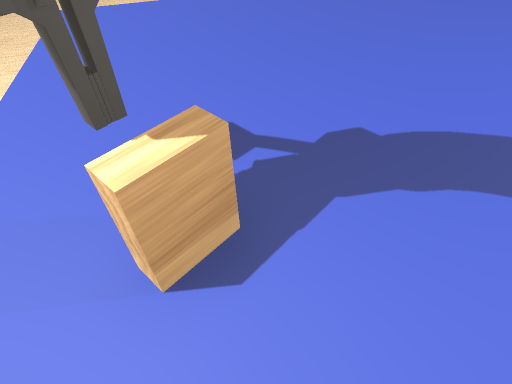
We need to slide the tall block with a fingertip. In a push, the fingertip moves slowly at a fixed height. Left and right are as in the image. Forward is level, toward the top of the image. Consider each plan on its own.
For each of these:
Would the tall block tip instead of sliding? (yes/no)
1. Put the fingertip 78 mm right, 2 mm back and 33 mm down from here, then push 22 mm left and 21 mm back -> no
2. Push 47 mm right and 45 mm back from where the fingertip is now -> yes
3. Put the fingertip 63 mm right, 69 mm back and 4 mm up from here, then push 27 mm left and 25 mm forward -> yes
